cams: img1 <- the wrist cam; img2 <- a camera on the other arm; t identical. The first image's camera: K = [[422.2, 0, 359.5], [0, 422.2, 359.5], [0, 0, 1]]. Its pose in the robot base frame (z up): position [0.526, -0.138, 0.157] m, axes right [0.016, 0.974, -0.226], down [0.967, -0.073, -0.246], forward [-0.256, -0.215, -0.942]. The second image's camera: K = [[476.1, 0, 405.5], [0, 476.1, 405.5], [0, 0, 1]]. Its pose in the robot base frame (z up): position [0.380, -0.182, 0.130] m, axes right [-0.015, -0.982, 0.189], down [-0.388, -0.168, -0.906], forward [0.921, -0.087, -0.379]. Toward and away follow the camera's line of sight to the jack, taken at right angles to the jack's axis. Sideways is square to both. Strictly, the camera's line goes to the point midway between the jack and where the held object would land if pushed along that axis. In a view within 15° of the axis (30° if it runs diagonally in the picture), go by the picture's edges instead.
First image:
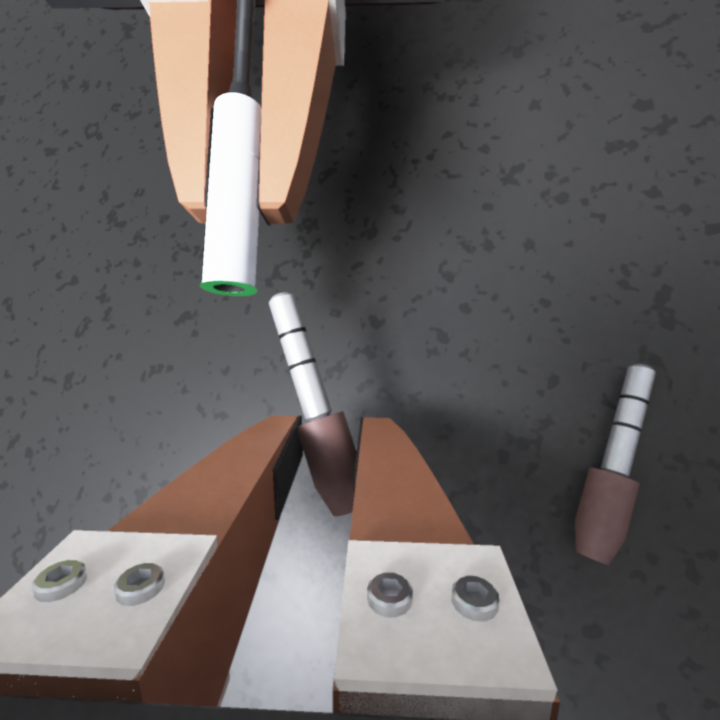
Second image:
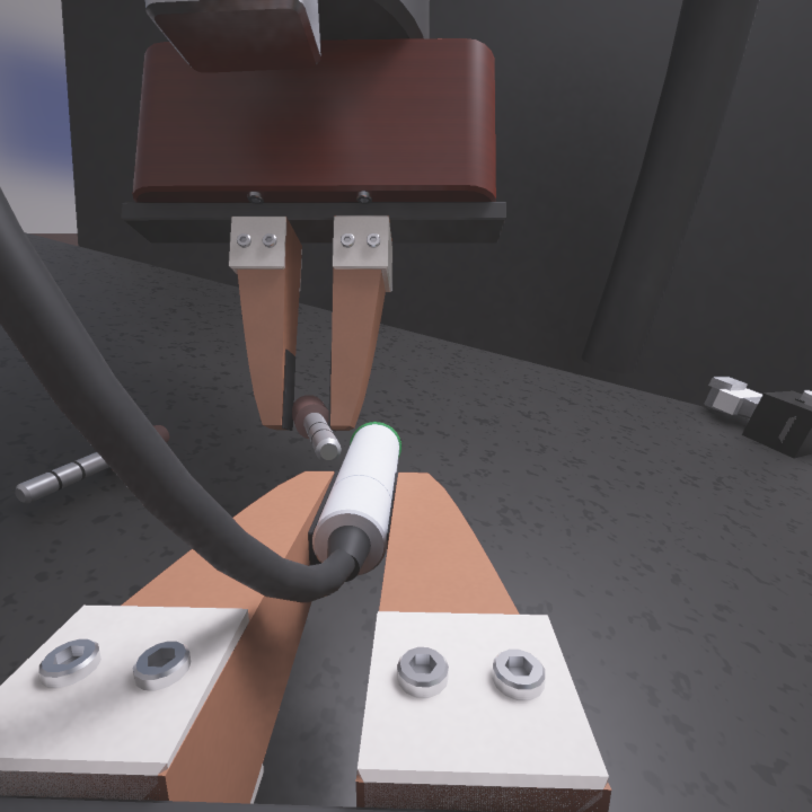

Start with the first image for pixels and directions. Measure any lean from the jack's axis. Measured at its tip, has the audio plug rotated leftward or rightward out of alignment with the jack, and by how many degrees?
Leftward, 19°

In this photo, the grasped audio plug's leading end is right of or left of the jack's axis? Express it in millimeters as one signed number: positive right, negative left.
12

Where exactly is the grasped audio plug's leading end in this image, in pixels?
(280, 295)

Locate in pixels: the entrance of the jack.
(229, 288)

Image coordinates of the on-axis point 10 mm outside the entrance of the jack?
(226, 331)

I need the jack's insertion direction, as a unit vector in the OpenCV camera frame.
[0.02, -0.99, 0.12]

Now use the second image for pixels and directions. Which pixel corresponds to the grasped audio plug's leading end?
(329, 451)

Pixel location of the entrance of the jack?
(375, 446)

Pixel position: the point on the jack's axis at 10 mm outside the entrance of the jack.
(379, 434)

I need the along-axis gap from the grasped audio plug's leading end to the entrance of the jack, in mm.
1 mm

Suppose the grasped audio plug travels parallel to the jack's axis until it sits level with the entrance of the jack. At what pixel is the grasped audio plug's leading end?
(328, 453)

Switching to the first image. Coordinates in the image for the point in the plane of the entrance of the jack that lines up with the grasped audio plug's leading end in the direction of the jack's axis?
(281, 291)

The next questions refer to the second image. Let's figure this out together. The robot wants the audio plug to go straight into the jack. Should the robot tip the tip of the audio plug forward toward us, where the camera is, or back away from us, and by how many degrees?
Back away from us, 9 degrees.

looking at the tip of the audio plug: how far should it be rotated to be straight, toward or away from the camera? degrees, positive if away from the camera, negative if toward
+9°
